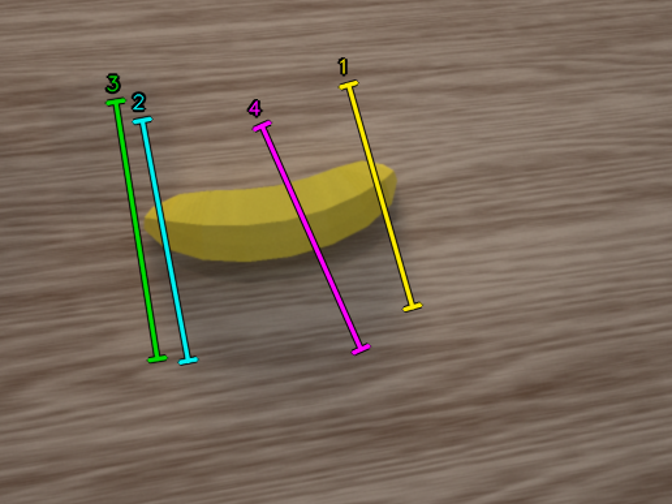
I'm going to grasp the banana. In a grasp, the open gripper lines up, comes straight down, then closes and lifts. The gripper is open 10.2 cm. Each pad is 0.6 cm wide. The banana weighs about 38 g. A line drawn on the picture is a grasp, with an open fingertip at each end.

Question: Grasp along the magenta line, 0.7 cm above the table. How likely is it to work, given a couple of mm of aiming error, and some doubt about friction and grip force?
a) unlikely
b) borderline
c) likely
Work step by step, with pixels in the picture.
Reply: Open fingertips: (262, 125) and (360, 349)
Way in: clear.
The fingers overlap it by 1.8 cm from their tips.
Width at the pads: 2.8 cm
Once gripped, the pads press on it head-on.
Weight: about 38 g
Center of mass: (279, 214), 0.9 cm horizontally from the middle of where it's gripped
The pads can hold that.
Answer: c
